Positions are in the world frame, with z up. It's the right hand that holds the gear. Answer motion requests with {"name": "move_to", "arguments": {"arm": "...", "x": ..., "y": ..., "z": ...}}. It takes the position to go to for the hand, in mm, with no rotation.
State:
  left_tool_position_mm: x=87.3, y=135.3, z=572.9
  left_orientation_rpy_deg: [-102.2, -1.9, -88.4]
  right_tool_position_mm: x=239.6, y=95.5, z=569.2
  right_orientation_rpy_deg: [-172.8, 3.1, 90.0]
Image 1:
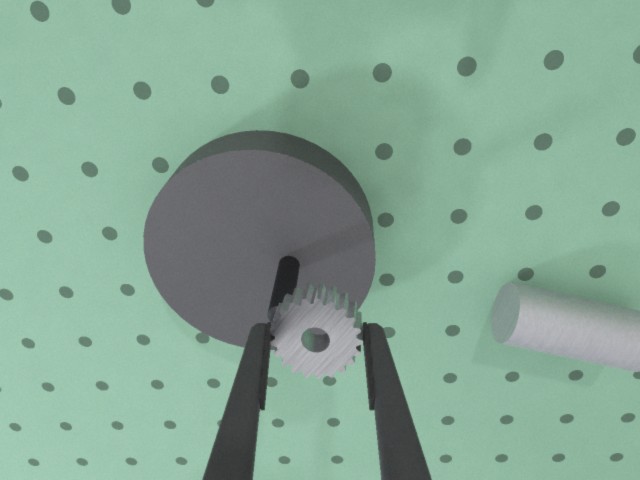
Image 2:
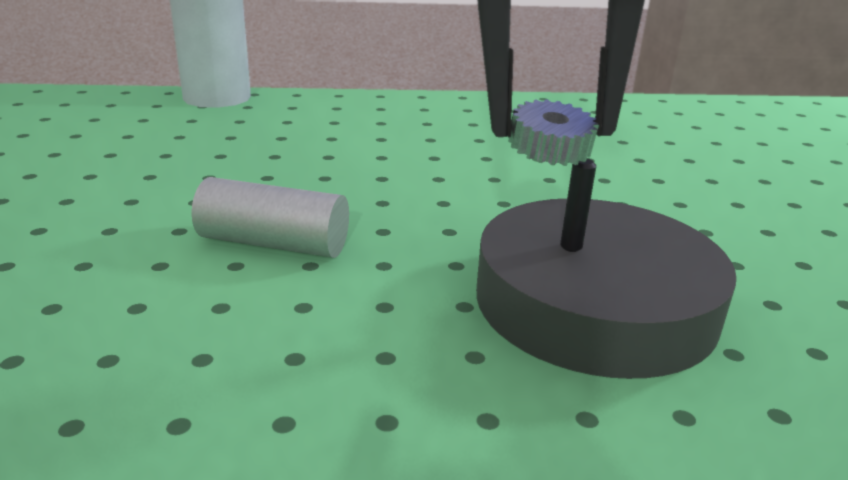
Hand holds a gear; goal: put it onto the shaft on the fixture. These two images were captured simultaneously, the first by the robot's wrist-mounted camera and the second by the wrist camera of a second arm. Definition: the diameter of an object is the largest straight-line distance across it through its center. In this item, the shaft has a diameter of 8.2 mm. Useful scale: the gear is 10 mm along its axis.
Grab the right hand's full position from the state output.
x=239.6, y=95.5, z=569.2
